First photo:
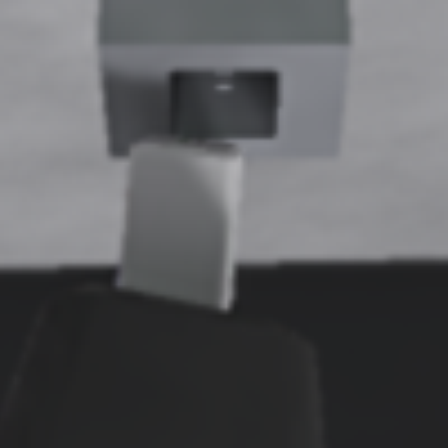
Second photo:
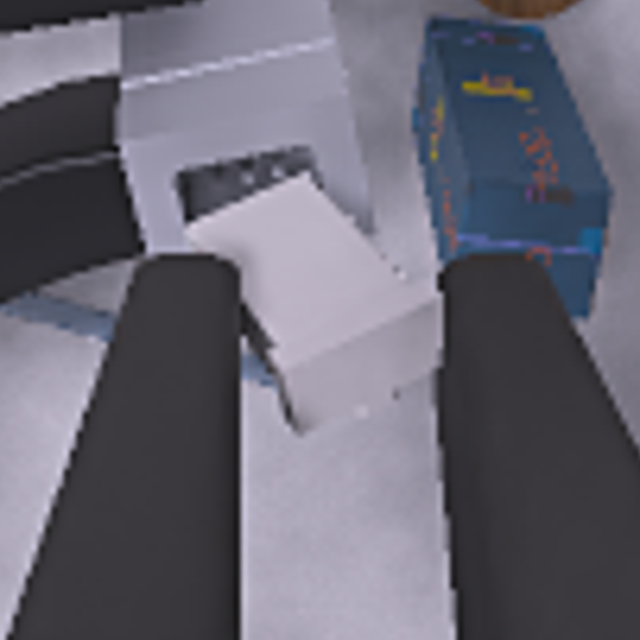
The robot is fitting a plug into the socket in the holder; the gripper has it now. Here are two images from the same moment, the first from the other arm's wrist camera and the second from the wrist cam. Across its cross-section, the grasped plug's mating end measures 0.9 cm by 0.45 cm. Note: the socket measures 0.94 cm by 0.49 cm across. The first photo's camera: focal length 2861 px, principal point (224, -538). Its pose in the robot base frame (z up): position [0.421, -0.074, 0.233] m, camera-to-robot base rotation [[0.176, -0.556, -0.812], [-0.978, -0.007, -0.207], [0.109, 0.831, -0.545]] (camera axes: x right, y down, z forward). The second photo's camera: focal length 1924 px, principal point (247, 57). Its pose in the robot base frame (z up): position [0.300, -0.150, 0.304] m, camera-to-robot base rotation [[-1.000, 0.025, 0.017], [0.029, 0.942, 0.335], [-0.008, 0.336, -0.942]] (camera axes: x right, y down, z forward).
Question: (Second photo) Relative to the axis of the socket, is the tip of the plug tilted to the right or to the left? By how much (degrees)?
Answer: Left, 21°

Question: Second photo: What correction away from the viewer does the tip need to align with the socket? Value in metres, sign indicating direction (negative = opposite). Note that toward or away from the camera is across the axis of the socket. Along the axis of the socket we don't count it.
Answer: -0.002

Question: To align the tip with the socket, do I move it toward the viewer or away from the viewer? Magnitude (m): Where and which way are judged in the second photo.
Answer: Toward, 0.002 m

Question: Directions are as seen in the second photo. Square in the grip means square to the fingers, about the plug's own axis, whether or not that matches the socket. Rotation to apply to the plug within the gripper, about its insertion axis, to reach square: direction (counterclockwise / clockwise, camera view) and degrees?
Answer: clockwise, 13°

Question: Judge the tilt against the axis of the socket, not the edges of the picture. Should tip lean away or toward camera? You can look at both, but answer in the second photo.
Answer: away

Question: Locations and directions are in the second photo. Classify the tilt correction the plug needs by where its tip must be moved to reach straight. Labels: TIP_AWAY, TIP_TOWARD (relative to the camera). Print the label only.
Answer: TIP_AWAY
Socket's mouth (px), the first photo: (224, 105)
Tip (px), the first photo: (189, 142)
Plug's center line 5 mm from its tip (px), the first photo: (178, 260)
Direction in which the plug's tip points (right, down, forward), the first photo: [0.09, -0.98, 0.19]
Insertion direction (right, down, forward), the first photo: [0.00, -0.85, 0.52]
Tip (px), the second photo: (251, 223)
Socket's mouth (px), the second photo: (249, 189)
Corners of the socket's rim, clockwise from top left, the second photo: (171, 172), (312, 143), (326, 206), (187, 234)
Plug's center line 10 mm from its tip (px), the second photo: (317, 302)
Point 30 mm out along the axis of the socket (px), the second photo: (276, 475)
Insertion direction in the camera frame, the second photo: [-0.05, -0.43, 0.90]
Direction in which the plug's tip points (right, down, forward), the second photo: [-0.40, -0.41, 0.82]
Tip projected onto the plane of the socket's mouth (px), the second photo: (249, 210)
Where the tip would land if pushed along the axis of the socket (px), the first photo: (189, 102)
